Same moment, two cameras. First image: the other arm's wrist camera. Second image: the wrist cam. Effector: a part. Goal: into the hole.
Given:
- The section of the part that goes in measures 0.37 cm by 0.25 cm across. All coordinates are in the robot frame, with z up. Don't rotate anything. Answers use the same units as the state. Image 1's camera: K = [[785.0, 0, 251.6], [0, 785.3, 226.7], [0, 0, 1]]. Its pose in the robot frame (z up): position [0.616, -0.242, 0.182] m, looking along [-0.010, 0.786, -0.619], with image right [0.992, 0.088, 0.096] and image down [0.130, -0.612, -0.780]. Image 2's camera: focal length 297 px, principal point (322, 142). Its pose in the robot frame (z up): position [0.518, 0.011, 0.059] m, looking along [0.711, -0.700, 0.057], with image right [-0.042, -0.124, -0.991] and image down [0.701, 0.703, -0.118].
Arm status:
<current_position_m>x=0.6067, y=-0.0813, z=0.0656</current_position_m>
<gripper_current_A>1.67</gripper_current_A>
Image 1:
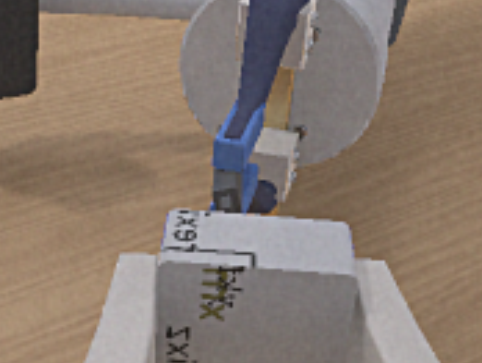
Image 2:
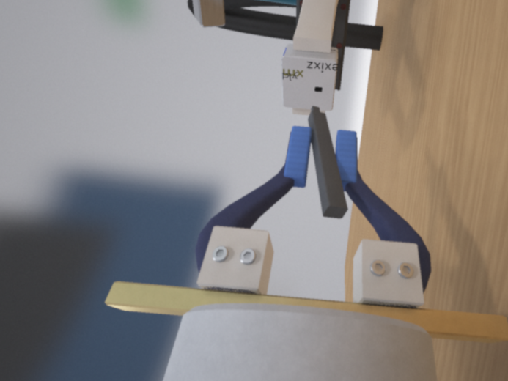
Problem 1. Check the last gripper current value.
1.67 A
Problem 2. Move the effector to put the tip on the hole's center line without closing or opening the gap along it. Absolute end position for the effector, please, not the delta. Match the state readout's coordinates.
x=0.6146, y=-0.0808, z=0.0657
